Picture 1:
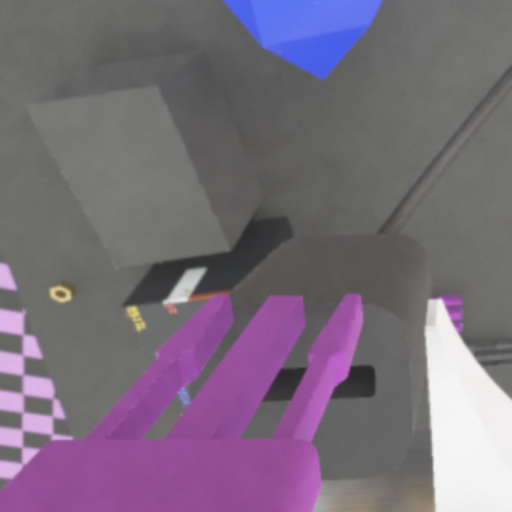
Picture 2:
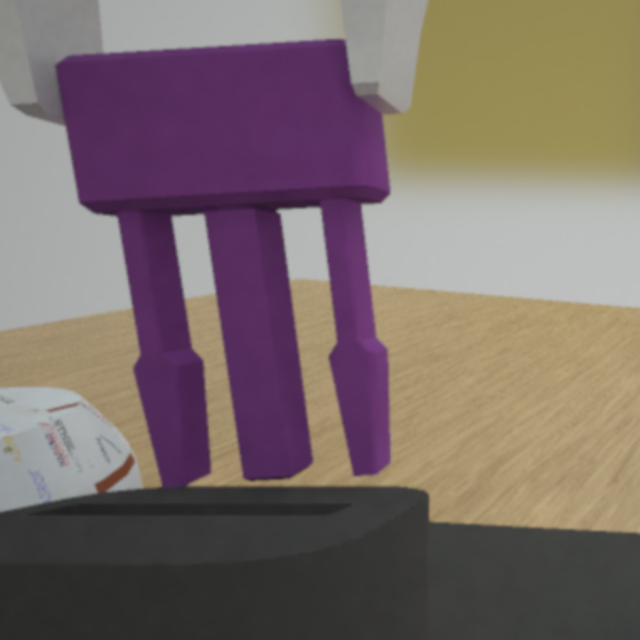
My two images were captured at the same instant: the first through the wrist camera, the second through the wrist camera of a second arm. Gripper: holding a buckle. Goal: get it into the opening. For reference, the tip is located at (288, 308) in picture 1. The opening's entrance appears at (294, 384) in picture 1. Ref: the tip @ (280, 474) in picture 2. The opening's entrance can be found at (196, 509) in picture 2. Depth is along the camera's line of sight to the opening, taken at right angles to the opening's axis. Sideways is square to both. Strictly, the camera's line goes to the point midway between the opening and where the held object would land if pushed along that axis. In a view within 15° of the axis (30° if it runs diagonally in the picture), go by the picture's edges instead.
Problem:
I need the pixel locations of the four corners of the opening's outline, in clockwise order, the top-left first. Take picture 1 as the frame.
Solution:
(210, 371), (374, 364), (376, 397), (212, 403)
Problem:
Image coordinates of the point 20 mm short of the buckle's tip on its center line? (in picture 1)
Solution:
(229, 399)
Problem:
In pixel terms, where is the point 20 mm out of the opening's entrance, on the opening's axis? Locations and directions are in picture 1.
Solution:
(245, 469)
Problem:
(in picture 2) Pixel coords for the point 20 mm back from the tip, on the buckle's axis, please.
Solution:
(255, 297)
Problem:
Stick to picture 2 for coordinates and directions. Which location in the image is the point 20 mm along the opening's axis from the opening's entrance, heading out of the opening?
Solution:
(198, 292)
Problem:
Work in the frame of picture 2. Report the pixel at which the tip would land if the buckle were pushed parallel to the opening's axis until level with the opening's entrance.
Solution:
(280, 485)
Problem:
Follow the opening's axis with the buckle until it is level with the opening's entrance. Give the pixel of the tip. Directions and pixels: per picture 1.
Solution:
(291, 305)
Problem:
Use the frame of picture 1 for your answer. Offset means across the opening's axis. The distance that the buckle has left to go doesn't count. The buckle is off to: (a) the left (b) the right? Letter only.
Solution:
a
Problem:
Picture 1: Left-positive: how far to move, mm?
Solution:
-7.5 mm
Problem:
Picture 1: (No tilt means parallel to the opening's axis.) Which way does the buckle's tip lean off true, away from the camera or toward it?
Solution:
Toward
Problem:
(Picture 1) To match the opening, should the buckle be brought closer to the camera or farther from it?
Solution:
Farther
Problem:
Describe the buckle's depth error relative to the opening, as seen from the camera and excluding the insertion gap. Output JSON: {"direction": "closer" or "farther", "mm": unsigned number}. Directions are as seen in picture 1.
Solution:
{"direction": "closer", "mm": 11.8}
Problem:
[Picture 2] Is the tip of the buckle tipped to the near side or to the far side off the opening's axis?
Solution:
far side
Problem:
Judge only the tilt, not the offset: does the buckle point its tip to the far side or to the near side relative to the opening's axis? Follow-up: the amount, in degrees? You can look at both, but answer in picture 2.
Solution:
far side, 6°
